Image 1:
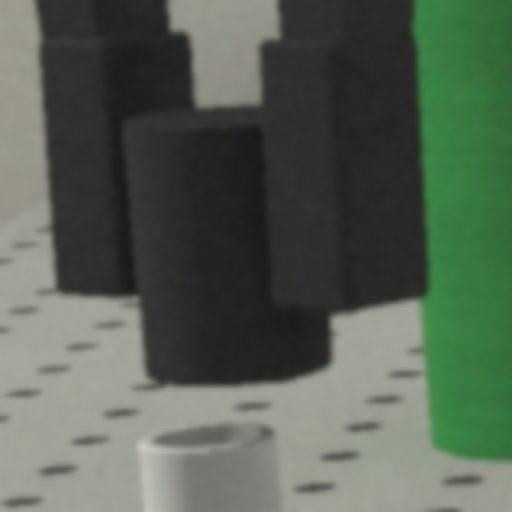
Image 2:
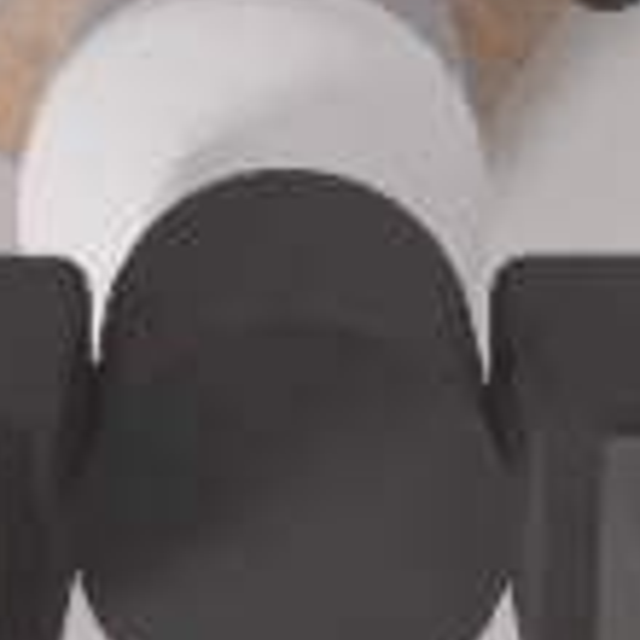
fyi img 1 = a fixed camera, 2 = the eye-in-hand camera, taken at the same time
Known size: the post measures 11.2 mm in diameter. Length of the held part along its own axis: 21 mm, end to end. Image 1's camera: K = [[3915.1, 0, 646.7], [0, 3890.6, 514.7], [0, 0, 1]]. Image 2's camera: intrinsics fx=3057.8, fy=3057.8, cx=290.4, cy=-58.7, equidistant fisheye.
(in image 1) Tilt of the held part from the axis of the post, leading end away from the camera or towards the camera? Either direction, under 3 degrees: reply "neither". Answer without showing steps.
neither
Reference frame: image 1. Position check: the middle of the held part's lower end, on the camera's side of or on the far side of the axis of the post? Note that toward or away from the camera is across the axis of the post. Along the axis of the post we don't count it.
Far side
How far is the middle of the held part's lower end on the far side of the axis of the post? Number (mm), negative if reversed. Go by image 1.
1.0
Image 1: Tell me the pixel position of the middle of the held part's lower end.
[239, 370]
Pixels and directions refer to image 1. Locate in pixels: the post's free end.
[207, 436]
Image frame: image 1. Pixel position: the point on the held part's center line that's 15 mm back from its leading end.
[225, 188]
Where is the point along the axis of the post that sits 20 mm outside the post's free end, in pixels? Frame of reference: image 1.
[183, 194]
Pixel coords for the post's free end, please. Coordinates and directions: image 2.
[249, 373]
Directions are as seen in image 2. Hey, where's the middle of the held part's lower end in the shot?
[286, 346]
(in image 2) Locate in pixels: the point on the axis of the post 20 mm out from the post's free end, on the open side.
[243, 550]
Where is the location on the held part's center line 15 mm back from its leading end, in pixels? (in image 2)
[291, 474]
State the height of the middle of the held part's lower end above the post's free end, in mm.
5.1
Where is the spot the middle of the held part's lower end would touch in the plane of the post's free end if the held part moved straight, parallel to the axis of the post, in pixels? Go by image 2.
[286, 308]
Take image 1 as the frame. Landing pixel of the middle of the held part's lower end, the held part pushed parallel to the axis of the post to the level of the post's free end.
[245, 430]
